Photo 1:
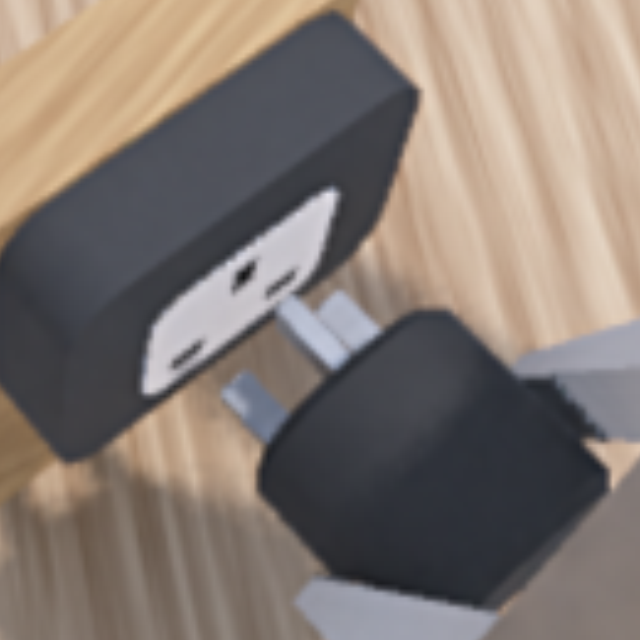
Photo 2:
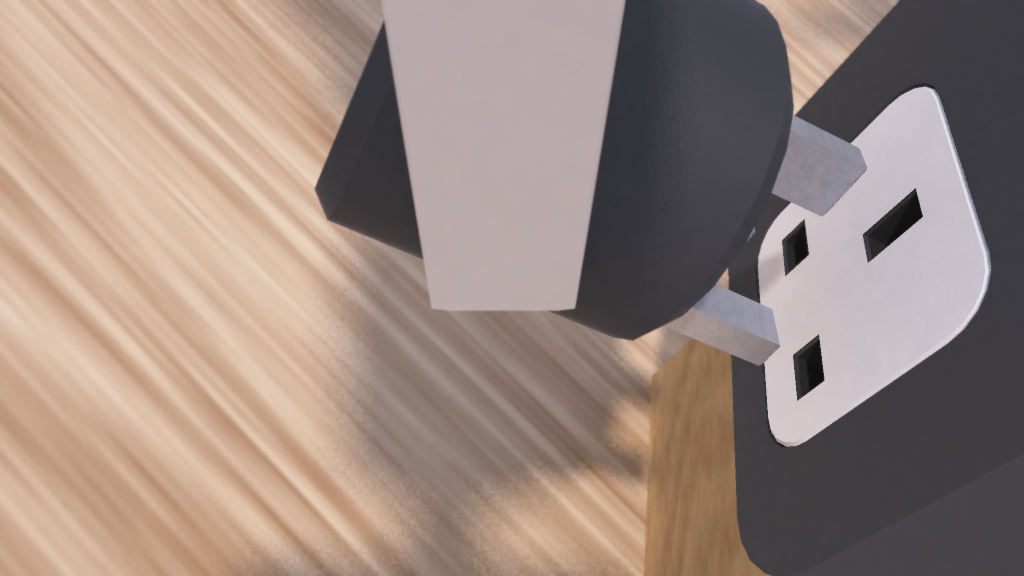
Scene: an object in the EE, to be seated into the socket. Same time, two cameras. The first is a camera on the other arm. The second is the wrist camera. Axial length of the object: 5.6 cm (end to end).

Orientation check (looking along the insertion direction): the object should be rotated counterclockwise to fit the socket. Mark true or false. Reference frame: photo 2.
False
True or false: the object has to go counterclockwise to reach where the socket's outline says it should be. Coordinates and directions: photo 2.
False.
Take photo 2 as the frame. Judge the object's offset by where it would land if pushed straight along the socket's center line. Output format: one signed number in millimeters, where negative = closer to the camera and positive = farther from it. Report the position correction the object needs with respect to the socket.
2.2
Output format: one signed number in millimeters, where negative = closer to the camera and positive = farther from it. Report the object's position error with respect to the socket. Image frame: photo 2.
-2.2
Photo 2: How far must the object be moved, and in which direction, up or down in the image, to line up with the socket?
1.3 mm down
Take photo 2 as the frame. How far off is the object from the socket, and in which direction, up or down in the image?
1.3 mm up
